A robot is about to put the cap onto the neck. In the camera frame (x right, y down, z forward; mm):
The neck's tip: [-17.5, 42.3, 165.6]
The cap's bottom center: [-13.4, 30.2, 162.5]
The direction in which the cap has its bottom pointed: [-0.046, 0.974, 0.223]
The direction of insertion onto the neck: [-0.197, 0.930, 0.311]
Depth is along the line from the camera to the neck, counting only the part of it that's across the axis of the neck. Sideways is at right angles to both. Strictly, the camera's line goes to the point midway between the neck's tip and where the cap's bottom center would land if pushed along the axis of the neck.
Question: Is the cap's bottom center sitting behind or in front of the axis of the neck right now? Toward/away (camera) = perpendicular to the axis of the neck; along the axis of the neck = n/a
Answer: behind
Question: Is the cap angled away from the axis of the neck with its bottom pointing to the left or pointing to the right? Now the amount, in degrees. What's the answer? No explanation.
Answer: right, 9°
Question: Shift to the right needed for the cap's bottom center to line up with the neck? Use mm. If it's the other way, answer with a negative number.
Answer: -1.5
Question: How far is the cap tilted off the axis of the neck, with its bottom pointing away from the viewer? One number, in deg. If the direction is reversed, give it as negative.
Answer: -6
